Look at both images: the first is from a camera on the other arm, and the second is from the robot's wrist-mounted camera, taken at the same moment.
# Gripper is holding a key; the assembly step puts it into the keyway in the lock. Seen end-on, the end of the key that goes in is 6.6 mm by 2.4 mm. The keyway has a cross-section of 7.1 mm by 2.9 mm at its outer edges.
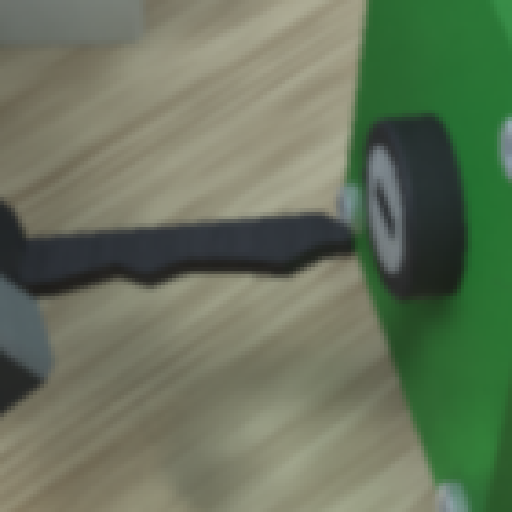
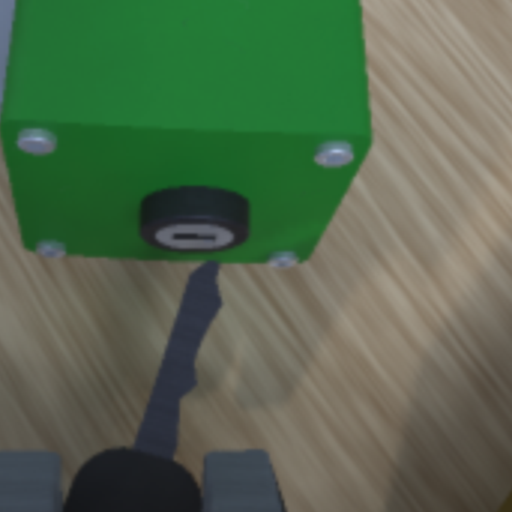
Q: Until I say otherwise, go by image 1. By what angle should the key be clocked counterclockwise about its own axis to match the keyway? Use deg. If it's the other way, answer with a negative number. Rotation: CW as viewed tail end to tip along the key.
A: -1.1

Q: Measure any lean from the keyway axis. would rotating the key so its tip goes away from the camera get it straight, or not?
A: yes

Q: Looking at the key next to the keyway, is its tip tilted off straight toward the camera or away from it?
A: Its tip is tilted off toward the camera.

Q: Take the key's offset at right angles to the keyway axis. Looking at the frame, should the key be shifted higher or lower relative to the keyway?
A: Higher

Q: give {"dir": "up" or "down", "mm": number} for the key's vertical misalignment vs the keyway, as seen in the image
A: {"dir": "down", "mm": 3}
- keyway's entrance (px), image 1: (385, 209)
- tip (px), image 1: (352, 240)
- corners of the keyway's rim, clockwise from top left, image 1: (378, 174), (396, 224), (393, 245), (375, 195)
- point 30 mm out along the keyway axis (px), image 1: (86, 239)
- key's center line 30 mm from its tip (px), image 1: (57, 265)
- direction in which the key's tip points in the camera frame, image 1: [0.95, -0.10, -0.29]
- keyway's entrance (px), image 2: (194, 236)
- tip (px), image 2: (214, 261)
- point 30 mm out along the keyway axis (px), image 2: (189, 414)
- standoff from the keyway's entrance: 0.4 cm
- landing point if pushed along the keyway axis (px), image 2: (215, 238)
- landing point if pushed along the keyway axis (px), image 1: (394, 236)

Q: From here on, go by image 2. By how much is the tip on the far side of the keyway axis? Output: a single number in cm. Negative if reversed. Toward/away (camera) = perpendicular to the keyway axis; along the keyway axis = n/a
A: 0.1
